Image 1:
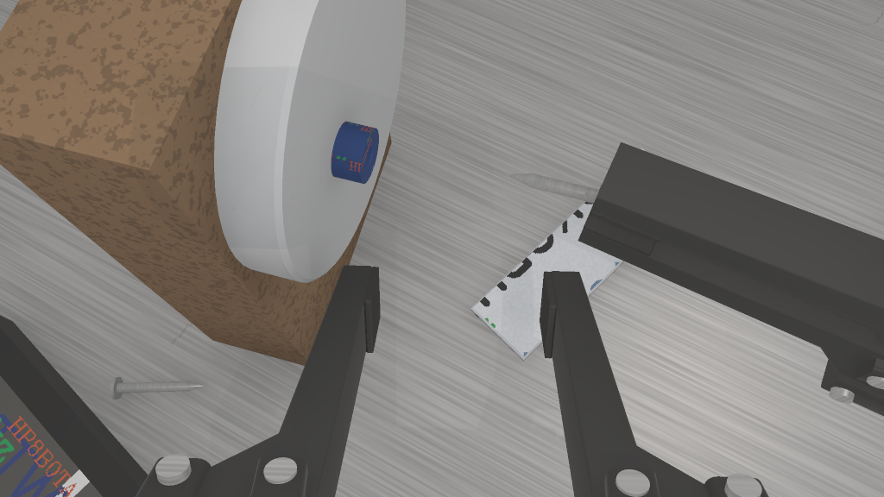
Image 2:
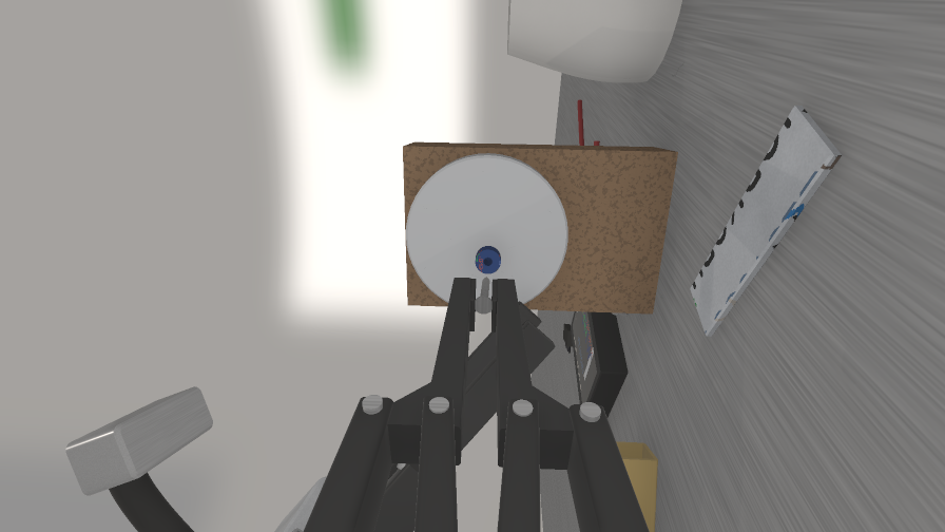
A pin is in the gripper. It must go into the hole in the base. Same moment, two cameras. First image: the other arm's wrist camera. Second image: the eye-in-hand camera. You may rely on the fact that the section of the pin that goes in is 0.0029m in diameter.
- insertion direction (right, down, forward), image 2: [0.05, -0.32, 0.95]
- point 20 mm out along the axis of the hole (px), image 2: [487, 276]
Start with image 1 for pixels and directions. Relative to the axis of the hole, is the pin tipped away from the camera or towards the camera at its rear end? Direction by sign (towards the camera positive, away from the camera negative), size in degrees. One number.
2
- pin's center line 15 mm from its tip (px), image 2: [484, 292]
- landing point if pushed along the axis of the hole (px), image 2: [487, 255]
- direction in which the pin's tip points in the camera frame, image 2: [0.07, -0.34, 0.94]
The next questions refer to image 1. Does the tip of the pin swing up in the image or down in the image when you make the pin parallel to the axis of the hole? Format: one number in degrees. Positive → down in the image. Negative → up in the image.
1
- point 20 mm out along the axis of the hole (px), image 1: [464, 178]
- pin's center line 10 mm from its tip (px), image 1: [559, 187]
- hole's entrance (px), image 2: [488, 262]
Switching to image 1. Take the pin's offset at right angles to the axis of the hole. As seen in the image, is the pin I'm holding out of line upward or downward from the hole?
upward
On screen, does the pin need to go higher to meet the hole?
No
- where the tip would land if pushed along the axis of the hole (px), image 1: [374, 143]
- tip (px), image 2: [486, 277]
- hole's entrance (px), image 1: [370, 156]
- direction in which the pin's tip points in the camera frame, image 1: [-0.96, -0.26, 0.15]
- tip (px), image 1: [510, 175]
